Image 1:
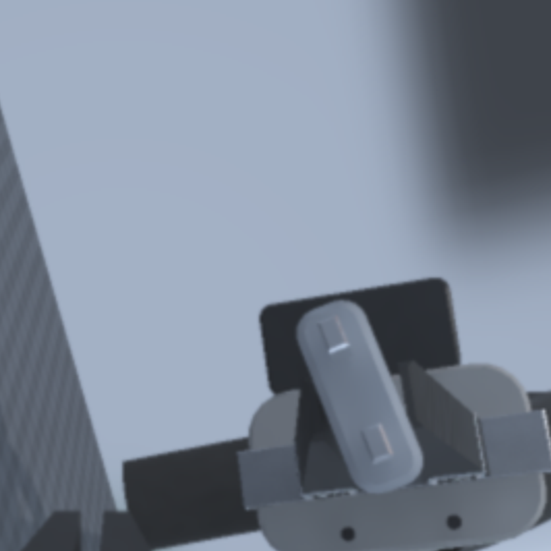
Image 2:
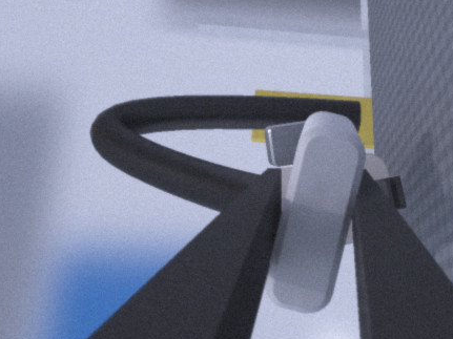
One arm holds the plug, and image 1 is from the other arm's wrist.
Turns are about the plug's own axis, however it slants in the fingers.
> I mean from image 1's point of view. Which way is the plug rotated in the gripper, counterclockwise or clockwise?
Counterclockwise
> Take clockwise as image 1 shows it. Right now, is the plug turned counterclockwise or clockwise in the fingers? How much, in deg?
13° counterclockwise
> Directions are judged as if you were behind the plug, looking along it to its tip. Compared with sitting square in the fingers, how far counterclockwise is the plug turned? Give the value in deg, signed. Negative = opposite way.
-13
